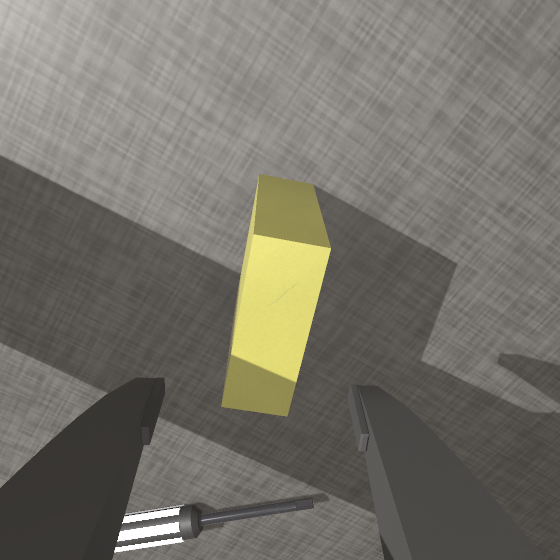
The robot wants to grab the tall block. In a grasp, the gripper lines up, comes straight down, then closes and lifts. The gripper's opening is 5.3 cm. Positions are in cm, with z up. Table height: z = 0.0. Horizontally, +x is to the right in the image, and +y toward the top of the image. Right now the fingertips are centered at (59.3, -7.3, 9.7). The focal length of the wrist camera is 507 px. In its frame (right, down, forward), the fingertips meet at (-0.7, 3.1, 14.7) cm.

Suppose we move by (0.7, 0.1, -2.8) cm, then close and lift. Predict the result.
It's held firmly, and lifts cleanly.
